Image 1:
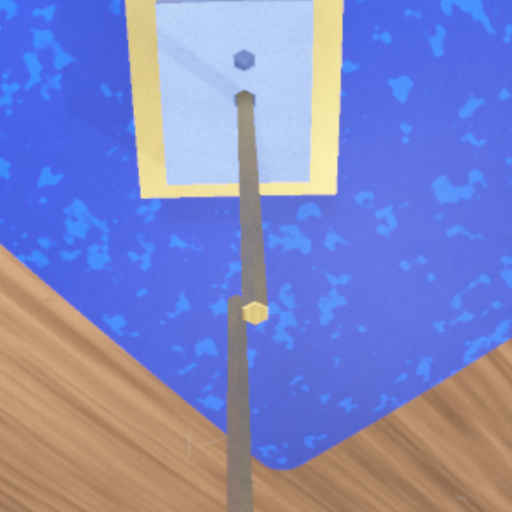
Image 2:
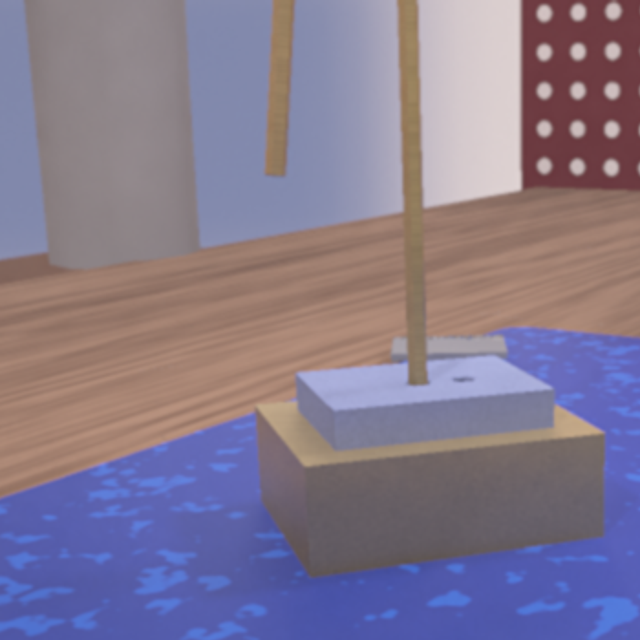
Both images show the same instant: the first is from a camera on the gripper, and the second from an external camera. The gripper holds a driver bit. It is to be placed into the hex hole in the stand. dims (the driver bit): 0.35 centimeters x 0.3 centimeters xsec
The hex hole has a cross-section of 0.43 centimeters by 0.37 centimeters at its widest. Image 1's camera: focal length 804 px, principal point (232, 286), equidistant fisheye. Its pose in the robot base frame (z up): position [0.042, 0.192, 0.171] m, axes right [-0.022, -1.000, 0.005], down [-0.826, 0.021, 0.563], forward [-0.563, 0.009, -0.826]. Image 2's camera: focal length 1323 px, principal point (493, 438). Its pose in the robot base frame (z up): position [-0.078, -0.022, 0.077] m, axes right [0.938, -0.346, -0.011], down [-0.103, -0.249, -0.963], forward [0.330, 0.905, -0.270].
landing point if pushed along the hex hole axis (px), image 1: (235, 202)
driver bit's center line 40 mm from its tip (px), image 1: (239, 457)
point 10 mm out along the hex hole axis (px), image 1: (245, 78)
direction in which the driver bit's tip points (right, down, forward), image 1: [0.00, -0.47, 0.88]
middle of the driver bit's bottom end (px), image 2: (275, 175)

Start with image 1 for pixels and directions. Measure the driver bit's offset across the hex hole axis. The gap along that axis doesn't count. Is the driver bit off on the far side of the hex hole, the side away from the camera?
Yes

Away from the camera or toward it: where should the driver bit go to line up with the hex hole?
Toward it
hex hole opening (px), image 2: (463, 378)
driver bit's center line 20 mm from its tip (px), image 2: (281, 46)

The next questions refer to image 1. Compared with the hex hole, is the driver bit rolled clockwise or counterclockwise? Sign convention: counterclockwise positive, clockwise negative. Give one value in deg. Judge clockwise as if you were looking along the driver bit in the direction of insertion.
0
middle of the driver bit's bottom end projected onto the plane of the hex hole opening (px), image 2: (287, 391)

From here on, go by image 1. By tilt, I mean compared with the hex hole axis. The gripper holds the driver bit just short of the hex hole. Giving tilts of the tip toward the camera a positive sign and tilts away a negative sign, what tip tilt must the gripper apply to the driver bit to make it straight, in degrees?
+6°

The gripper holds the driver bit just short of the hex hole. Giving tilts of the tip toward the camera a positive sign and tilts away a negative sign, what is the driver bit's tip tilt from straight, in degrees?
-6°
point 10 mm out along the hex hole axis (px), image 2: (462, 322)

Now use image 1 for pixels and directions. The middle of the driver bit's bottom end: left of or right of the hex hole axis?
left
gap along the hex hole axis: 35.7 mm
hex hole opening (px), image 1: (244, 61)
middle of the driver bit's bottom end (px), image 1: (236, 302)
